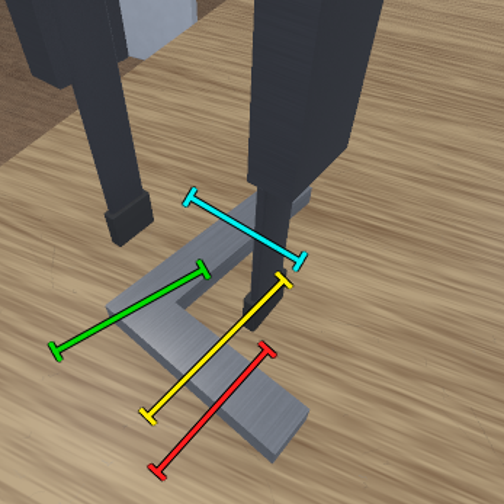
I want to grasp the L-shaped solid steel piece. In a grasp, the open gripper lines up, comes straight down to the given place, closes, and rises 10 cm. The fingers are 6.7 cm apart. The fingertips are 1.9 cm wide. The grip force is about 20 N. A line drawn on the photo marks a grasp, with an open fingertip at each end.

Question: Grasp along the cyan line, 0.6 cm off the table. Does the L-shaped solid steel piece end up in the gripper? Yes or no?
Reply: Yes
